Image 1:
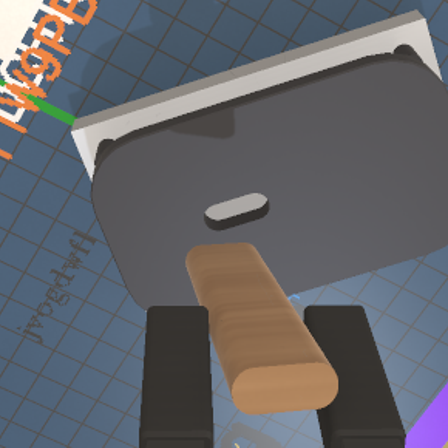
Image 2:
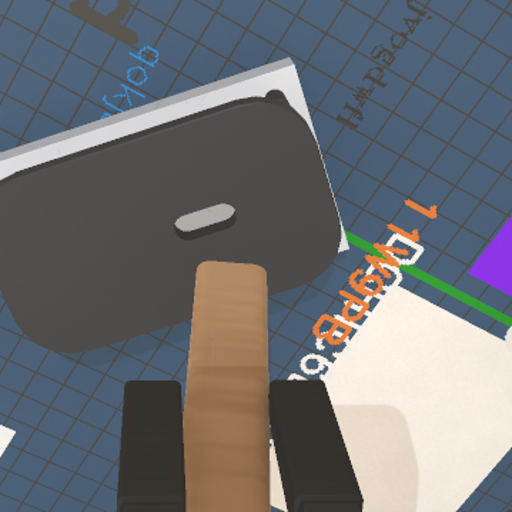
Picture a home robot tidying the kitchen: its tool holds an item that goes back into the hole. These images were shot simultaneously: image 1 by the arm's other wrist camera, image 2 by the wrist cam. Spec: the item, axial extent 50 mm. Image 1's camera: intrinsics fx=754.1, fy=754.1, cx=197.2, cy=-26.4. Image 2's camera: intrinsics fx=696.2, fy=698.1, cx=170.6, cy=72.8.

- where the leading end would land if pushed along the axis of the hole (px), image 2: [222, 227]
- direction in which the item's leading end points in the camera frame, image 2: [0.10, -0.54, 0.84]
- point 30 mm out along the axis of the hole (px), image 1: [247, 302]
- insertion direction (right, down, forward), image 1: [-0.01, -0.25, 0.97]
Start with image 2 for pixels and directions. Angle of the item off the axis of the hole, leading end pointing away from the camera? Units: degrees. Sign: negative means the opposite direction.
-15
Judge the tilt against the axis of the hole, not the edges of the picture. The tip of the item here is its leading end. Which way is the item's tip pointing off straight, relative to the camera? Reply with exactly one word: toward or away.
toward
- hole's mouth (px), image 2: [205, 222]
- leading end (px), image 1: [222, 259]
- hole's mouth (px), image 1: [236, 212]
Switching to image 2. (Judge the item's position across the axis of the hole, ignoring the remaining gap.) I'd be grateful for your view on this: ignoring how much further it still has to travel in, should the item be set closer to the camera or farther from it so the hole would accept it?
closer
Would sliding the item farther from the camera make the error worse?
Yes
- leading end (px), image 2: [231, 272]
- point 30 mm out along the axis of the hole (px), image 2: [216, 297]
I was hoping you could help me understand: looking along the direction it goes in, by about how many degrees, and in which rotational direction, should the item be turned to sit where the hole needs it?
19° counterclockwise
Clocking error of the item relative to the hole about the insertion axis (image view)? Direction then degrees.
CW 19 deg
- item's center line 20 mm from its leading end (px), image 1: [241, 299]
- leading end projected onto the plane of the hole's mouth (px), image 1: [218, 206]
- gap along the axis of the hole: 19.1 mm
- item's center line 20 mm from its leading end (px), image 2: [228, 356]
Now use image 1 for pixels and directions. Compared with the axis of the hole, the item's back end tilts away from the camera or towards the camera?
towards
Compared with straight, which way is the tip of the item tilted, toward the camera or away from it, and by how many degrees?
Away from the camera, 16°
